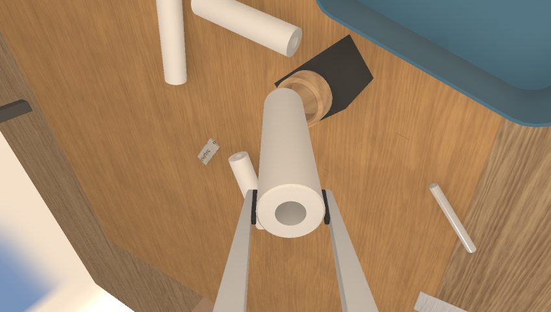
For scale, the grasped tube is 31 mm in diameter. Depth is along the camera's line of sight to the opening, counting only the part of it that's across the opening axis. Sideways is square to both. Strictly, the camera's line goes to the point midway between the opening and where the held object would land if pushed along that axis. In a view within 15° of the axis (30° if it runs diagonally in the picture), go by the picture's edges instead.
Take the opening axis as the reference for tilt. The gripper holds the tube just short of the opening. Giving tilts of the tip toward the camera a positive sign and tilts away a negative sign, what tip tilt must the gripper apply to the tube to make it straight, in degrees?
+27°
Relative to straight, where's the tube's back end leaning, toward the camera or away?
It's leaning toward the camera.
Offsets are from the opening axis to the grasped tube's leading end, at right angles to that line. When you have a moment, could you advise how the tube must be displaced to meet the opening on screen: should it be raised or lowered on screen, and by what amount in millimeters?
Lowered, 5.6 mm
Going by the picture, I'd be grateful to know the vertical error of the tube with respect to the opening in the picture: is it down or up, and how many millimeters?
Up, 5.6 mm
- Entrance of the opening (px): (297, 104)
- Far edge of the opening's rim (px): (285, 113)
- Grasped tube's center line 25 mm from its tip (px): (284, 119)
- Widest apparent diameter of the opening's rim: 40 px
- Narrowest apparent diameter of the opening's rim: 32 px
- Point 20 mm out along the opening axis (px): (286, 113)
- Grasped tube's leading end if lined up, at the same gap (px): (286, 113)
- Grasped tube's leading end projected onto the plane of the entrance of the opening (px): (294, 97)
